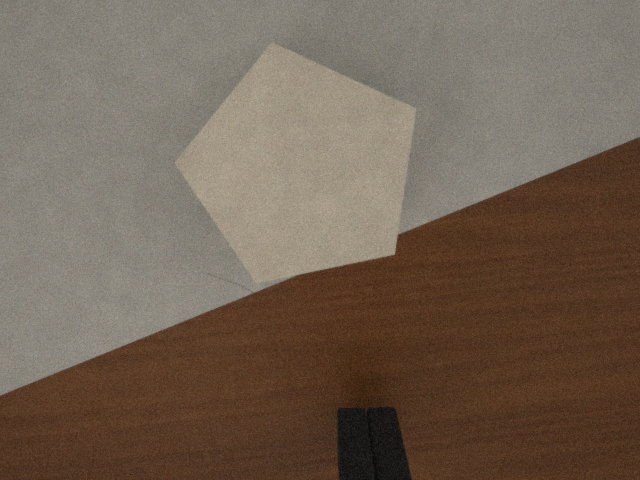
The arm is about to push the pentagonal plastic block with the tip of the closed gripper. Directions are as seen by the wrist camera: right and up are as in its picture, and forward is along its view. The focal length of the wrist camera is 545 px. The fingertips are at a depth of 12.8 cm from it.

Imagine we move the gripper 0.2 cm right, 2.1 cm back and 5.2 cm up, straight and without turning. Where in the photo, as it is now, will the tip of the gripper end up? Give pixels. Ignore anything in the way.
(386, 207)

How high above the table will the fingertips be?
1.0 cm

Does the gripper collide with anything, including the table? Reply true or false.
true
